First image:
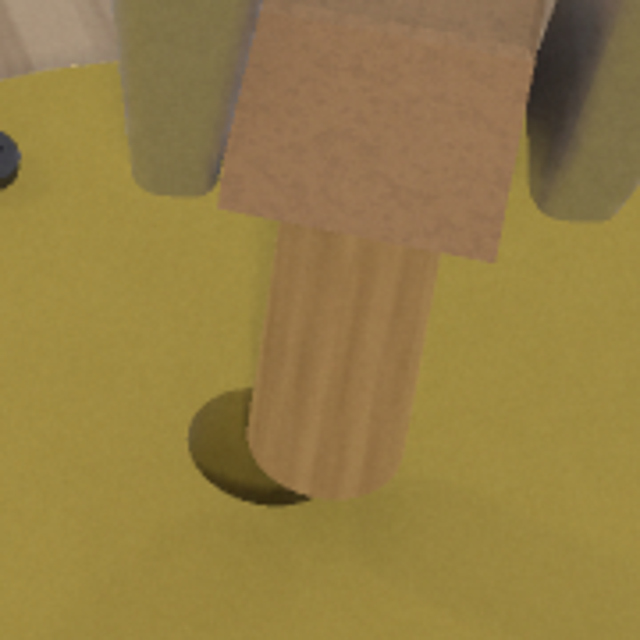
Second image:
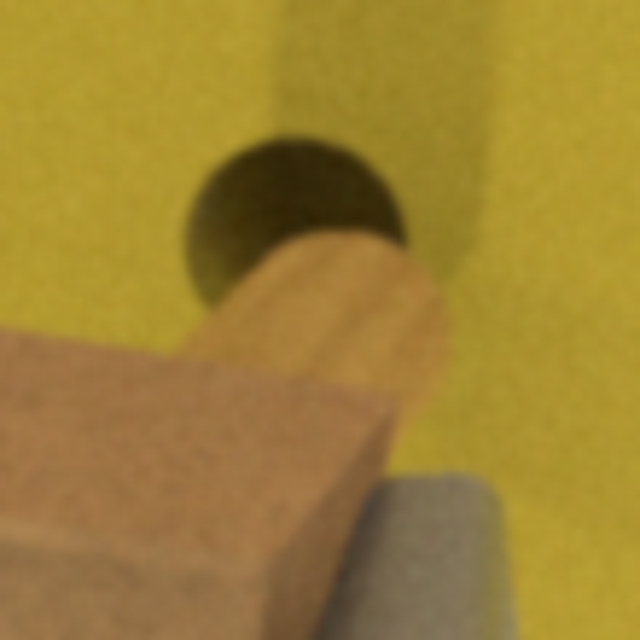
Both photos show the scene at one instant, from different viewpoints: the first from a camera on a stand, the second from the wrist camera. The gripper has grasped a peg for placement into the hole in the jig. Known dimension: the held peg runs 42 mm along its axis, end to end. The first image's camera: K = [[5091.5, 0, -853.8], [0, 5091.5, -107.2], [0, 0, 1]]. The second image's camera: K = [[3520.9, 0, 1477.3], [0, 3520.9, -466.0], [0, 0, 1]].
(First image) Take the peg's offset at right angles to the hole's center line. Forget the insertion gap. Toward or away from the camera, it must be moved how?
Away from the camera
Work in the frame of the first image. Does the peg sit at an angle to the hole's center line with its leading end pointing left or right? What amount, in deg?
Right, 1 degree
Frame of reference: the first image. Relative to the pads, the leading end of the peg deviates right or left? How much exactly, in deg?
Right, 1 degree
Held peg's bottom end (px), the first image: x=325, y=440
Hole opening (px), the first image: x=266, y=446
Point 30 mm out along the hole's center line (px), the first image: x=329, y=98
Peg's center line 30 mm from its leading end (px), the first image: x=385, y=86
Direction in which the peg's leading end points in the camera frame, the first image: [0.05, 0.73, 0.68]
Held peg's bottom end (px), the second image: x=341, y=338
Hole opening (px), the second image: x=295, y=244
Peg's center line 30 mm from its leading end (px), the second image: x=103, y=616
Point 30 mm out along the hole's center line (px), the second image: x=67, y=488
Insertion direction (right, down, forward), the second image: [-0.07, -0.08, 0.99]
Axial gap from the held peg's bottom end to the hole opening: 4 mm
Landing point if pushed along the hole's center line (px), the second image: x=365, y=308
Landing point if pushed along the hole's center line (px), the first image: x=316, y=486
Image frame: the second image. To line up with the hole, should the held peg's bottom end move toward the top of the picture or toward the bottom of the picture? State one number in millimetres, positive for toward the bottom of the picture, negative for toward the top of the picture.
-3
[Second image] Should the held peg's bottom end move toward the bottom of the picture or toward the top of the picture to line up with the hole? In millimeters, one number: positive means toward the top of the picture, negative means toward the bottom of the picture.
3
